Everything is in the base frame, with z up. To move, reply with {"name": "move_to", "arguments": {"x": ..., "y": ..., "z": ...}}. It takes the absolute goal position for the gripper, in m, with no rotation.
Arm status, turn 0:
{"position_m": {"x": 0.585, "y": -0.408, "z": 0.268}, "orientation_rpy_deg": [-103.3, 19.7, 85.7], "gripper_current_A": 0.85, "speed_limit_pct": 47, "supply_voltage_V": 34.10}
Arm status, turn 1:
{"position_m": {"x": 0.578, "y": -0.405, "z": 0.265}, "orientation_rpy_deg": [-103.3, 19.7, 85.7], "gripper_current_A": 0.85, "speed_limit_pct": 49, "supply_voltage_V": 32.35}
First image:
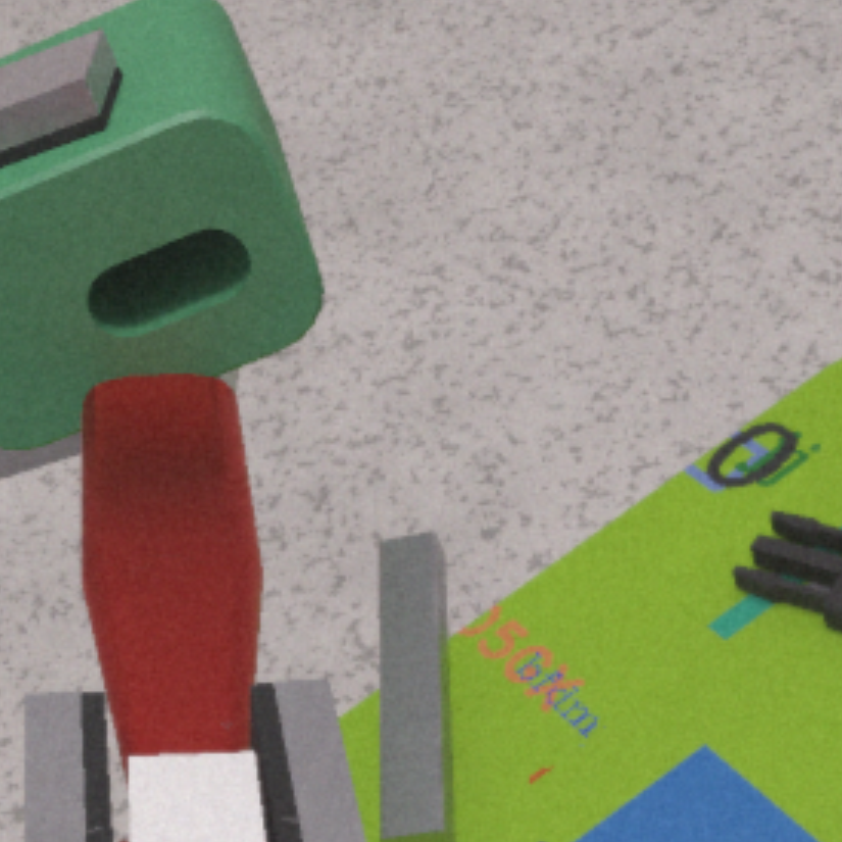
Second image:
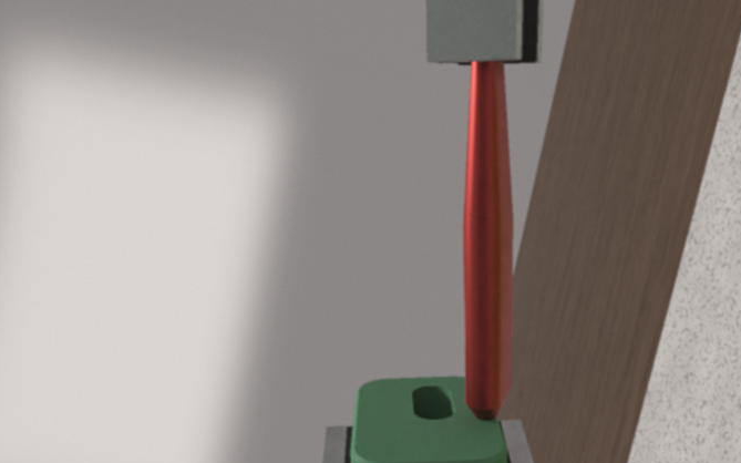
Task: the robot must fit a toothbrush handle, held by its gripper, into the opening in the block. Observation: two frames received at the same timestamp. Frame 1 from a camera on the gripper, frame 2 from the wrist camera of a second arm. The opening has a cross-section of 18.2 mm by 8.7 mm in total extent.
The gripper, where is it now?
{"x": 0.578, "y": -0.405, "z": 0.265}
